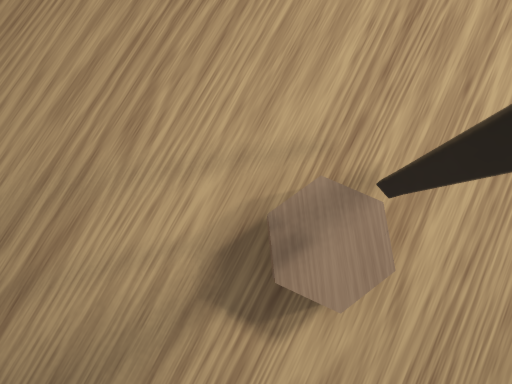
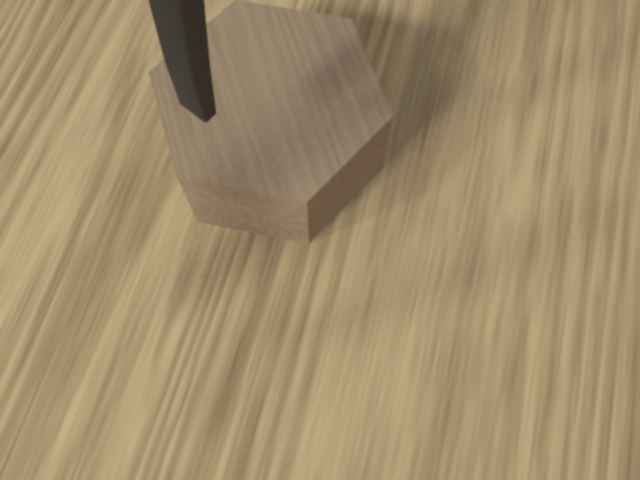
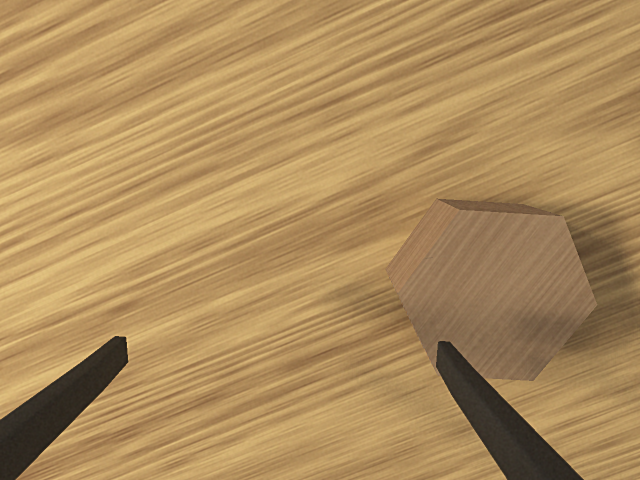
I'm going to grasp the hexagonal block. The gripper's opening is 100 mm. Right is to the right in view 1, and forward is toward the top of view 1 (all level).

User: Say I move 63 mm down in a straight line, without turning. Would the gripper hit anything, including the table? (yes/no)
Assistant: yes
